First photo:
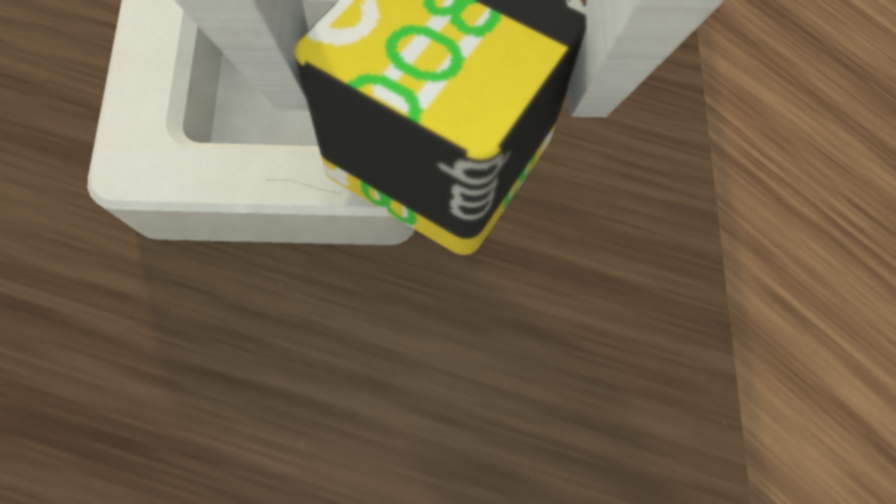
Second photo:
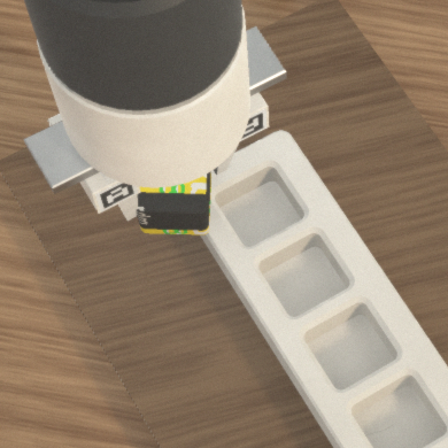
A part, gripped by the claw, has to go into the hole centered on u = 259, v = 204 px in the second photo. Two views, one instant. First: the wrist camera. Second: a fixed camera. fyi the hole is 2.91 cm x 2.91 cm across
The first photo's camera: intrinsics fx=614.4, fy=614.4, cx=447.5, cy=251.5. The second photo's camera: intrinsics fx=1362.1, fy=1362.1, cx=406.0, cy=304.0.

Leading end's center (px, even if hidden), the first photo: (440, 152)
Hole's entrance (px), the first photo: (272, 62)
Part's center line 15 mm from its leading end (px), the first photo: (443, 92)
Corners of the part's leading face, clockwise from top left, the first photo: (416, 61), (552, 133), (468, 258), (321, 172)
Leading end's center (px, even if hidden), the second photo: (176, 202)
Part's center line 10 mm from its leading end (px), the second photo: (174, 193)
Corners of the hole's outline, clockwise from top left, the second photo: (211, 193), (272, 161), (307, 214), (245, 247)
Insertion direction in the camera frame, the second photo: [-0.02, 0.39, 0.92]
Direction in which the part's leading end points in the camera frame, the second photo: [-0.09, 0.27, 0.96]
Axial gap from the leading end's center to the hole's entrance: 2.6 mm
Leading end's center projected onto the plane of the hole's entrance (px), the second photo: (177, 205)
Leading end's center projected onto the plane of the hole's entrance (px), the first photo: (439, 159)
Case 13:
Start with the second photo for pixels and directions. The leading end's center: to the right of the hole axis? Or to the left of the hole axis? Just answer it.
Left
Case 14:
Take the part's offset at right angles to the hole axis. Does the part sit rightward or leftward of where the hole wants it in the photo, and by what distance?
Leftward, 33.1 mm
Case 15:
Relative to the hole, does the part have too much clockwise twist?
Yes.
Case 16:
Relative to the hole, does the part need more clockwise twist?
No.
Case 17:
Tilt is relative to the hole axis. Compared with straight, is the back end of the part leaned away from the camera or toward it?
Toward the camera
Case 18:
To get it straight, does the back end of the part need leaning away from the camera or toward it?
Away from the camera
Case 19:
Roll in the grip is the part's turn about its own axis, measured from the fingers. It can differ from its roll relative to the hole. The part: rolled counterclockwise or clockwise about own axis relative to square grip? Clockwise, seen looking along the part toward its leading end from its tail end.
Clockwise
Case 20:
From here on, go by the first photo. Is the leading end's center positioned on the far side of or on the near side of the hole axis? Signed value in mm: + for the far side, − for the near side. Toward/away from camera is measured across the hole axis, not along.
-23.9
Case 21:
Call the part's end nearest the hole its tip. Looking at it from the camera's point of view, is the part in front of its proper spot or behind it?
front
